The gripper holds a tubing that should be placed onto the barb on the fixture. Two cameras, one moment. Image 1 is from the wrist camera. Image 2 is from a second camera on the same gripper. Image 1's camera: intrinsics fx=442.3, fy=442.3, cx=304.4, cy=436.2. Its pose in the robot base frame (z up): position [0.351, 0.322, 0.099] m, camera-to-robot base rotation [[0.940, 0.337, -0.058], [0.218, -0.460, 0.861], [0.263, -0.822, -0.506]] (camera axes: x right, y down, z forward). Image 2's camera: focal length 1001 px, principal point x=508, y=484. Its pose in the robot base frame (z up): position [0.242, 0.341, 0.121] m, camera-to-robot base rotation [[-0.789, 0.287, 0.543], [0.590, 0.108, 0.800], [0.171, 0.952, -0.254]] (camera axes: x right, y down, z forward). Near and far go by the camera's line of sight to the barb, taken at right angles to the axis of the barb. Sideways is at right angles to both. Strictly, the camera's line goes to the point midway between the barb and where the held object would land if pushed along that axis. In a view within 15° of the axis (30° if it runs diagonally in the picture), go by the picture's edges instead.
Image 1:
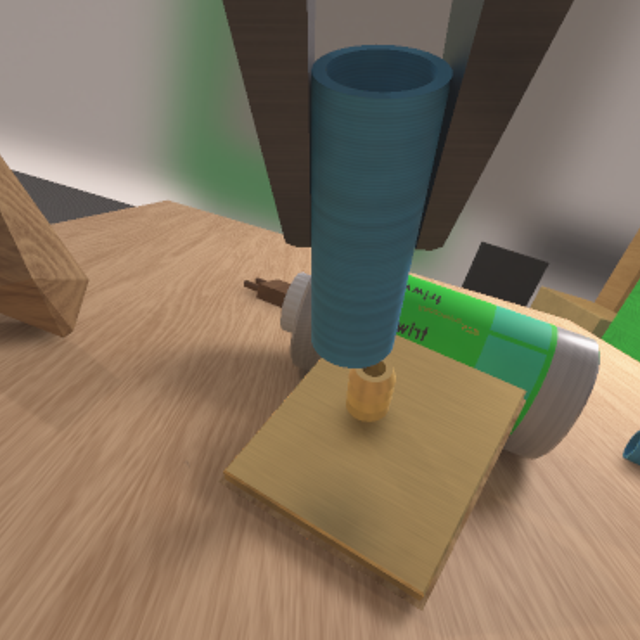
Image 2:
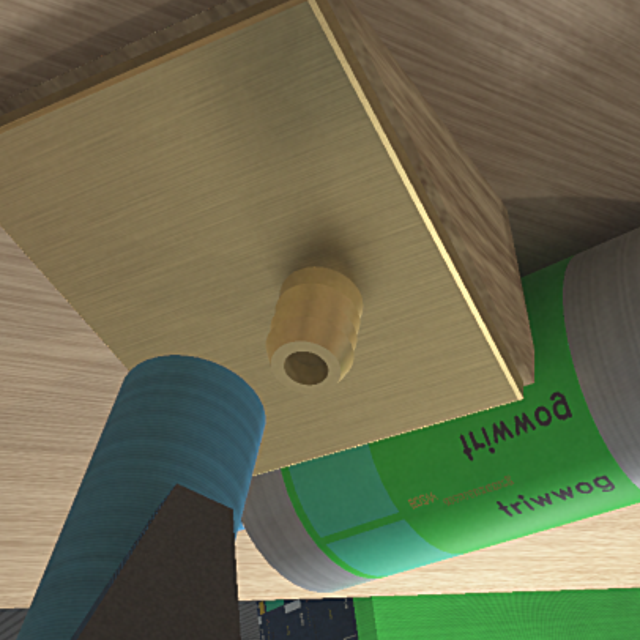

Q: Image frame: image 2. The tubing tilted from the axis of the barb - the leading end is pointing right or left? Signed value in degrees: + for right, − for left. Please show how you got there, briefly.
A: Leading end at x=194, y=408
10 mm back along its center line: x=176, y=460
If it were straight, that would be at x=176, y=460
The difference has a component of 0.0 px right
At about 8.04 px/mm, that's 0.0 / 8.04 = 0.0 mm
Its back end leans asin(0.0 / 10) = 0° that way
Answer: 0

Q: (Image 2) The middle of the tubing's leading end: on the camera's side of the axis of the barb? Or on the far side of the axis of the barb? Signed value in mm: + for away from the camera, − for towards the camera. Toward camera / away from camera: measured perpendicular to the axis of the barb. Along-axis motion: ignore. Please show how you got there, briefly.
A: Image 2: leading end at x=194, y=408, barb at x=306, y=368
Image 1: leading end at x=352, y=338, barb at x=374, y=367
Let g be the gap along the axis, d the offset away from image 2's camera, and s the offset to the right in image 2
s ≈ -14.3 mm
In image 2 it looks 9.0 mm out along the axis: 0.67 g + 0.74 d + 0.04 s = 9.0
In image 1 it looks -6.2 mm across the axis (right is positive): 0.9 d - 0.43 s = -6.2
Solving: g = 29.4 mm, d = -13.7 mm
Answer: -13.7
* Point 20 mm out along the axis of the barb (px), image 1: x=382, y=318
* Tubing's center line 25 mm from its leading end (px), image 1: x=362, y=241
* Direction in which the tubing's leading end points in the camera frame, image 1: [0.01, 0.55, 0.84]
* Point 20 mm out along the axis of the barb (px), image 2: x=286, y=452
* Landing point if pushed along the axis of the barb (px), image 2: x=236, y=281
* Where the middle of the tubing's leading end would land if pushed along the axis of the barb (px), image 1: x=344, y=411
